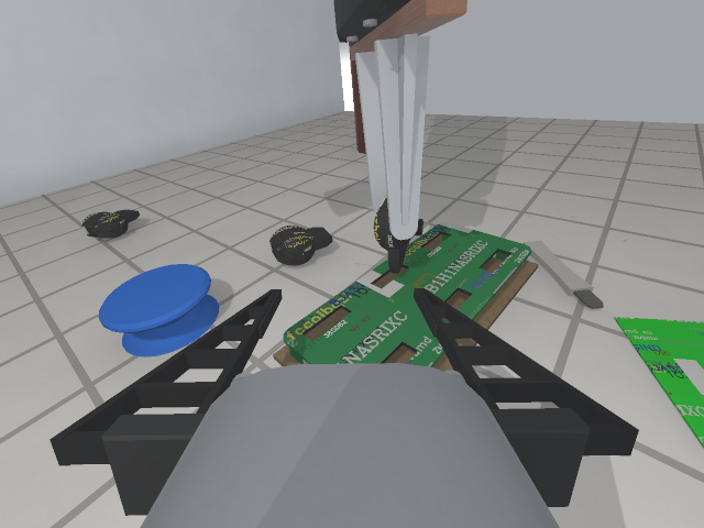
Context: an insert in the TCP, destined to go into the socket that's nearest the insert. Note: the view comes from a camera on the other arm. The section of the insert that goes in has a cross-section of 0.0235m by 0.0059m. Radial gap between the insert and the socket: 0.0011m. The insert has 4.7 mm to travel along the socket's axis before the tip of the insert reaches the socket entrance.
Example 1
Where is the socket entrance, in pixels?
[390, 275]
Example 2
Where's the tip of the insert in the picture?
[398, 265]
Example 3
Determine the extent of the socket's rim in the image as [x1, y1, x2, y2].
[370, 262, 409, 288]
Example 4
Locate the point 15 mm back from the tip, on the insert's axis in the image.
[397, 241]
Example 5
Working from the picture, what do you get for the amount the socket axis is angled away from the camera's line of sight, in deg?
54 degrees
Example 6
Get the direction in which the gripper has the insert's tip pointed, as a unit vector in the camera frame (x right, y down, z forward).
[0.09, 0.87, 0.48]
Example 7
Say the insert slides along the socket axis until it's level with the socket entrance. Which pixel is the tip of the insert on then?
[398, 272]
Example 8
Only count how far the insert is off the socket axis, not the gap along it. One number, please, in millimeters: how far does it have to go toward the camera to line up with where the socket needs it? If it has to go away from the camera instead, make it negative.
+2.6 mm
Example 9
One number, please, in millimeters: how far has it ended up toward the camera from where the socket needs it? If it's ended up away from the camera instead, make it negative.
-2.6 mm
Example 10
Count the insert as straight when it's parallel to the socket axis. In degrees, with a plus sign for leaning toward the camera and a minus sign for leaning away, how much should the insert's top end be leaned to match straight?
+5°
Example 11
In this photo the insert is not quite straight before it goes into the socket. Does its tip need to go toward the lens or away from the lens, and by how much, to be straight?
Away from the lens, 5°
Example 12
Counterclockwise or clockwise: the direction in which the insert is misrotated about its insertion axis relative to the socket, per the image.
counterclockwise
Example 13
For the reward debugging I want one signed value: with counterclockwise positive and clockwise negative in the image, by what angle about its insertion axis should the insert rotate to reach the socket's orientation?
-27°
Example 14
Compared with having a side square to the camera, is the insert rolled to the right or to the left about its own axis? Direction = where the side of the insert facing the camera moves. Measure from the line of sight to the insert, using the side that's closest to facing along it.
Left
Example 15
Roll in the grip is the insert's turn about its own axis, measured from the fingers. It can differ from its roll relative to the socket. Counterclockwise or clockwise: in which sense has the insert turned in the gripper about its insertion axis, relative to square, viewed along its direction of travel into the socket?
Clockwise
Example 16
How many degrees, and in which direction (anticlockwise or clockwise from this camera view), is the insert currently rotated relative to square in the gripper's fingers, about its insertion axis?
28°, clockwise
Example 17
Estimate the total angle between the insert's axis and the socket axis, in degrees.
5 degrees
